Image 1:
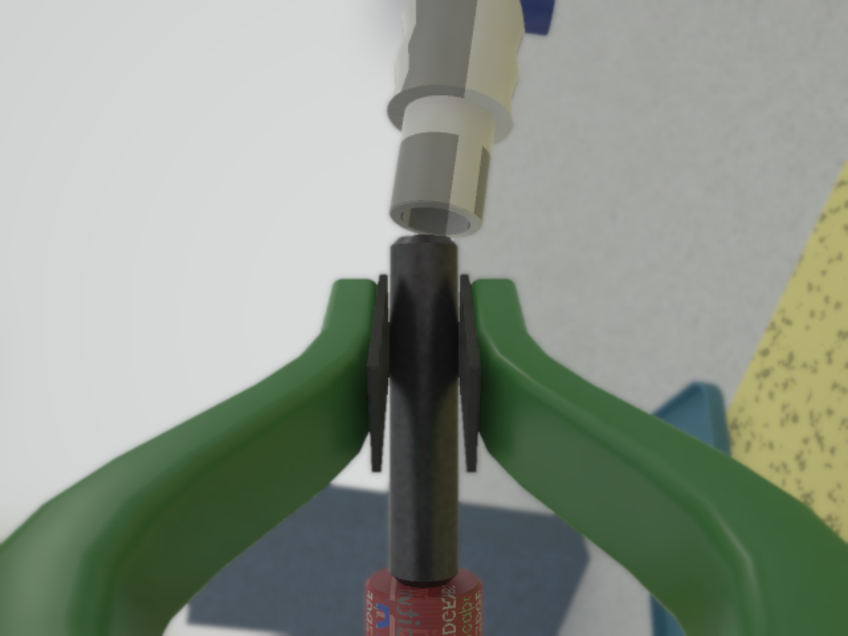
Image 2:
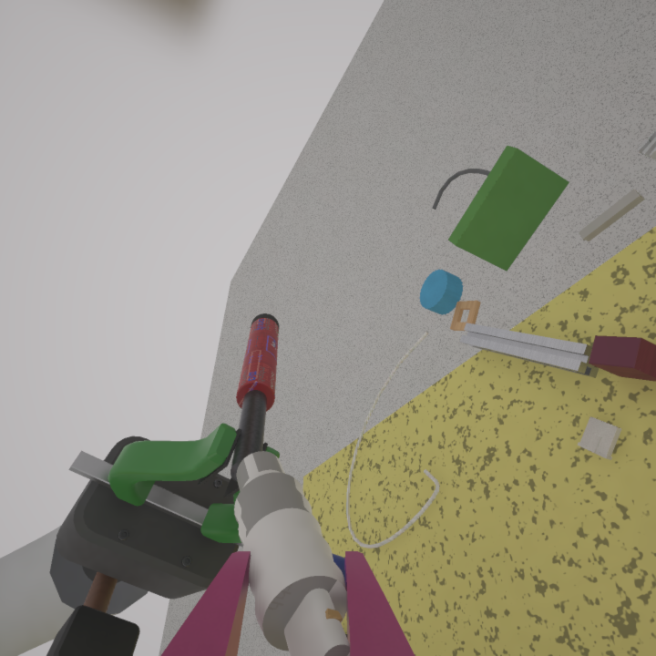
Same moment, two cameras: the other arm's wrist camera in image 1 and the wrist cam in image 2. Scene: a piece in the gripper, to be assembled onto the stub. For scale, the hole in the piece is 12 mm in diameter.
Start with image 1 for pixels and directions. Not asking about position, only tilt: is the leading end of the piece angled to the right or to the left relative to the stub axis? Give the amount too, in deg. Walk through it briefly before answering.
Leading end at (435, 221)
30 mm back along its center line: (457, 65)
If it were straight, that would be at (435, 45)
The difference has a component of 23.0 px to the right
At about 5.74 px/mm, that's 23.0 / 5.74 = 4.0 mm
Its back end leans asin(4.0 / 30) = 8° that way, so its leading end points to the left
Final answer: 8 deg left

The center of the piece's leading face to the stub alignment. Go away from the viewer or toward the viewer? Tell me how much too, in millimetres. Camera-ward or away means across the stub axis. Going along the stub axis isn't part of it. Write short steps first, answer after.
Image 1: leading end at (435, 221), stub at (423, 237)
Image 2: leading end at (259, 471), stub at (245, 475)
Let g be the gap along the axis, d the offset away from image 1's camera, and s the offset to the right in image 1
s ≈ 1.8 mm
In image 1 it looks 2.7 mm out along the axis: 0.99 g - 0.12 d = 2.7
In image 2 it looks -1.7 mm out along the axis: 0.64 g - 0.69 d + 0.34 s = -1.7
Solving: g = 3.5 mm, d = 6.6 mm
Final answer: 6.6 mm toward

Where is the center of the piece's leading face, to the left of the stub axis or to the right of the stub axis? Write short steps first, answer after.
Leading end at (435, 221), stub at (423, 237)
Gap along the axis ≈ 3.6 mm
Pushed straight on, it lands at (435, 242)
Its miss has a component of 11.2 px to the right
Scale that way ≈ 6.07 px/mm
Offset = 11.2 / 6.07 = 1.8 mm
Final answer: Right

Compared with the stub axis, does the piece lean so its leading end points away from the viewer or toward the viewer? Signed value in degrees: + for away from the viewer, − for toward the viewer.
-13
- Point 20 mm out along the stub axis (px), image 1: (423, 113)
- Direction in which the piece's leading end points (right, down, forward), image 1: [-0.14, 0.96, -0.25]
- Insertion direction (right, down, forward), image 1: [0.00, 1.00, -0.02]
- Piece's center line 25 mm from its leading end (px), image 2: (274, 515)
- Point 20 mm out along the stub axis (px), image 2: (239, 516)
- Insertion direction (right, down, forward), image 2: [-0.08, -0.37, 0.93]
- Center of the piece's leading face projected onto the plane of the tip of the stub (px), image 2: (259, 464)

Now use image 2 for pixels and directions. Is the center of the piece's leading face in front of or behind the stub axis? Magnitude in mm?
5.1 mm in front

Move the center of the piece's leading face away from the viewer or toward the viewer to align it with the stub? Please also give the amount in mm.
5.1 mm away
